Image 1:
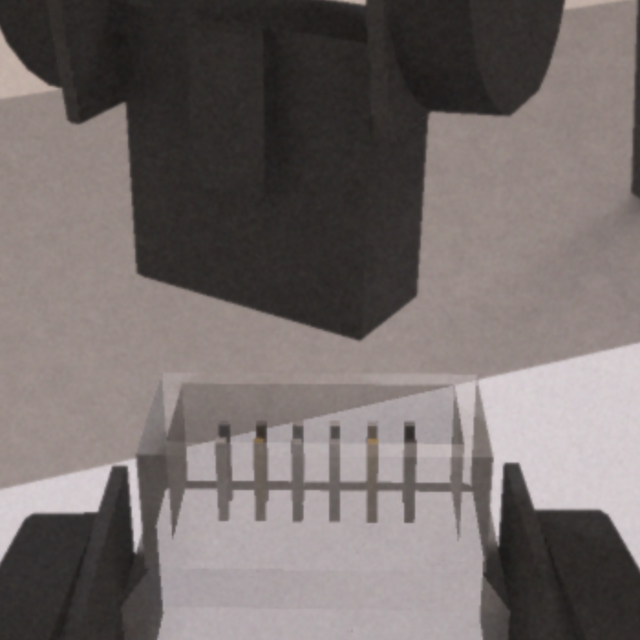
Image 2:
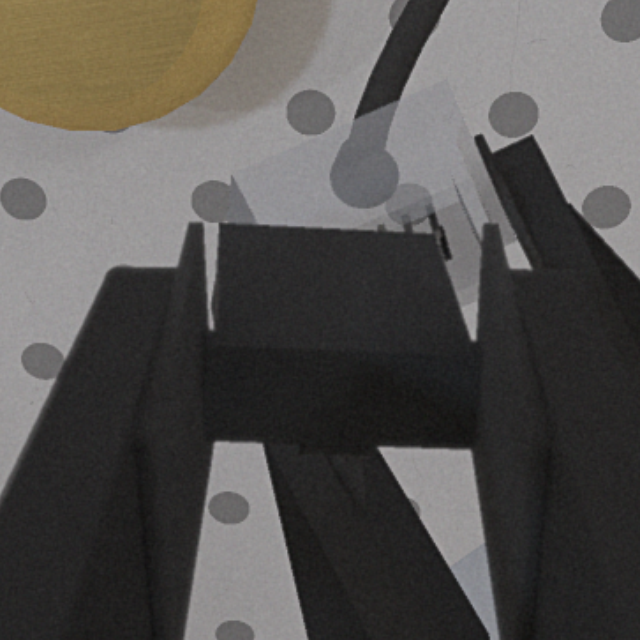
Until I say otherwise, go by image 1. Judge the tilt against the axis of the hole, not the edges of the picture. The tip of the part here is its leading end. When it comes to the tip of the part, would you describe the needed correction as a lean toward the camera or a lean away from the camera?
Toward
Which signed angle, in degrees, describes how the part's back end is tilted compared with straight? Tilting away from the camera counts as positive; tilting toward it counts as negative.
-3.5°
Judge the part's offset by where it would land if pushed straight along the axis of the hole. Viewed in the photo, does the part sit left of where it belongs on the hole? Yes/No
Yes
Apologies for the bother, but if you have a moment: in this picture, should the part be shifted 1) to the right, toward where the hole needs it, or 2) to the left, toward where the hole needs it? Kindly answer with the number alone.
1
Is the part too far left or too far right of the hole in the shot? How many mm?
Left, 2.6 mm
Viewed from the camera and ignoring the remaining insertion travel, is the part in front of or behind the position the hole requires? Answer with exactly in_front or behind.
behind
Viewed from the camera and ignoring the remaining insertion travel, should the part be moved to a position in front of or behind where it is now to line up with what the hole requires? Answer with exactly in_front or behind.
in_front
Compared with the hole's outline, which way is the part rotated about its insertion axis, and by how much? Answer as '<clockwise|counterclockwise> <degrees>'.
clockwise 30.0
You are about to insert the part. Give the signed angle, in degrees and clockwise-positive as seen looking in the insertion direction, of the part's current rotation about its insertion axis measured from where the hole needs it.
+30.0°
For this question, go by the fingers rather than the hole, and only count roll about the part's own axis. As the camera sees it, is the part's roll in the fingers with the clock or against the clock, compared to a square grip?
with the clock
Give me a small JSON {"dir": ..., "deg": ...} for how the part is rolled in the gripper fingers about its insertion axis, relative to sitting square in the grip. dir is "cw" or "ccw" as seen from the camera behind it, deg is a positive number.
{"dir": "cw", "deg": 5.7}
